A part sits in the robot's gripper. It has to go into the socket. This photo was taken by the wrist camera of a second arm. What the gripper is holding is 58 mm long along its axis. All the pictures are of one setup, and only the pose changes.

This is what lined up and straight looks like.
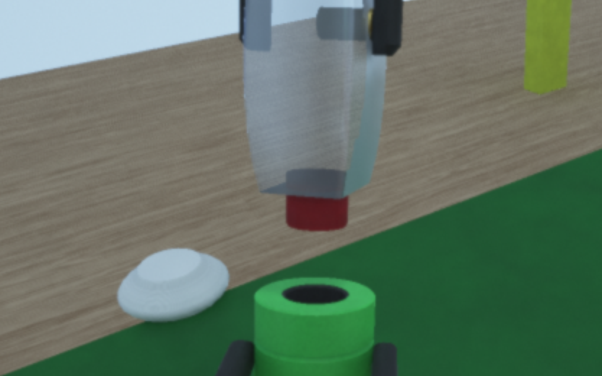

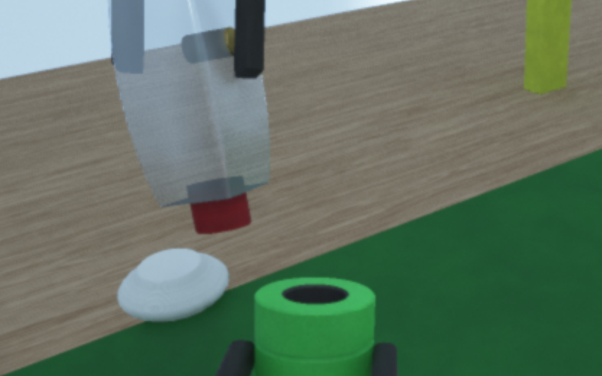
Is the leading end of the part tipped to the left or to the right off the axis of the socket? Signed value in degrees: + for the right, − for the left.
11

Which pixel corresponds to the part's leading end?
[224, 228]

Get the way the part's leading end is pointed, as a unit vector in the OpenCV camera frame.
[0.15, 0.97, 0.17]

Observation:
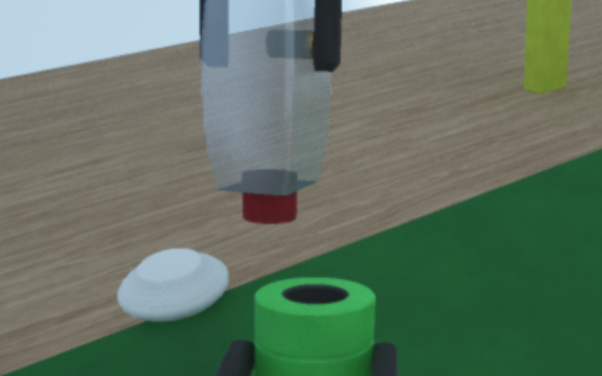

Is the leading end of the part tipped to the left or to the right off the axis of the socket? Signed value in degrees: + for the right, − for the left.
0

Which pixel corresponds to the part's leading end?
[269, 218]

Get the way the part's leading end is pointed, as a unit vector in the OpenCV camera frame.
[-0.04, 0.98, 0.19]

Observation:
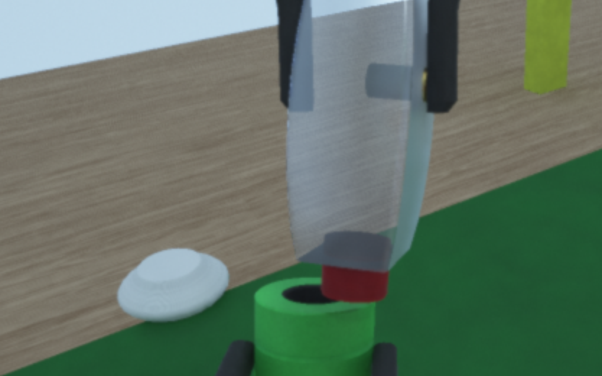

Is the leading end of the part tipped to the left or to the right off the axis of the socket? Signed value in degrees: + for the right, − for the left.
-2

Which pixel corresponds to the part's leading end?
[353, 293]

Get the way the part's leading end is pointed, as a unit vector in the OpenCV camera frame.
[-0.08, 0.98, 0.17]

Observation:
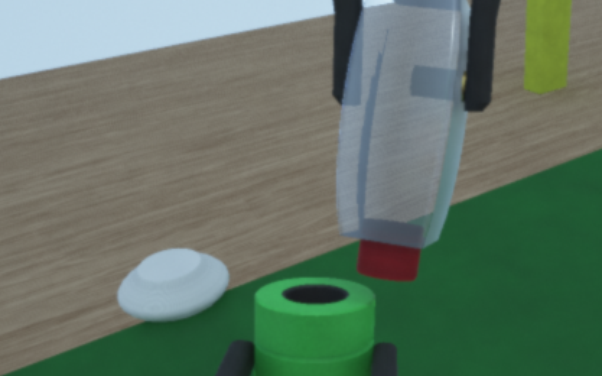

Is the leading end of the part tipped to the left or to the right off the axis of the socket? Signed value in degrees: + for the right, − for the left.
-6

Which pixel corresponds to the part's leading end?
[386, 275]

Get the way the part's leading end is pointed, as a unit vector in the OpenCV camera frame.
[-0.14, 0.99, 0.07]

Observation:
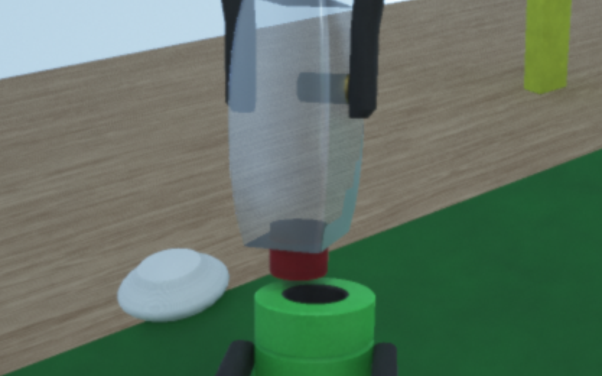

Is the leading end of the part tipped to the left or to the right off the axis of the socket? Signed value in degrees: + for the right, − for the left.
0

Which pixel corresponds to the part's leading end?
[298, 272]

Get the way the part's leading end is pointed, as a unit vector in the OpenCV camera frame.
[-0.04, 0.98, 0.19]

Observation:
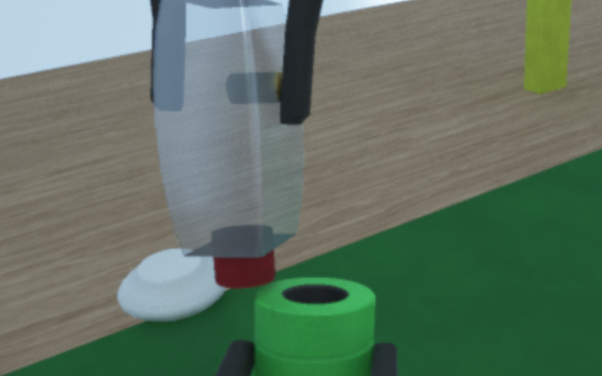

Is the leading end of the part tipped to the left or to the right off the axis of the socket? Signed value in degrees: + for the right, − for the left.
4

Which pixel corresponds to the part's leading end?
[245, 280]

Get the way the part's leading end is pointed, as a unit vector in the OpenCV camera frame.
[0.03, 0.98, 0.18]

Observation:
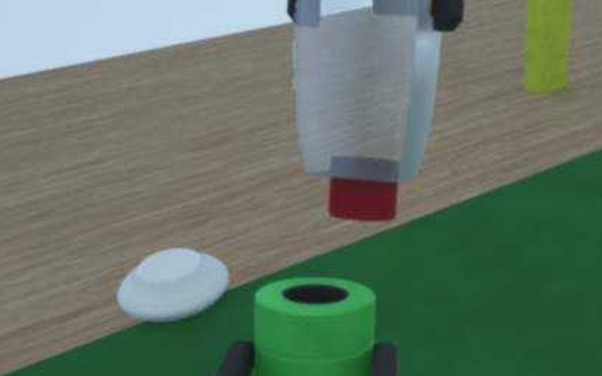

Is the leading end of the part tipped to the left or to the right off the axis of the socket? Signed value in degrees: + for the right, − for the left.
-2

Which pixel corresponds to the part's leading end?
[361, 216]

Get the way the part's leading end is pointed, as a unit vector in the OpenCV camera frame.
[-0.07, 0.99, 0.12]
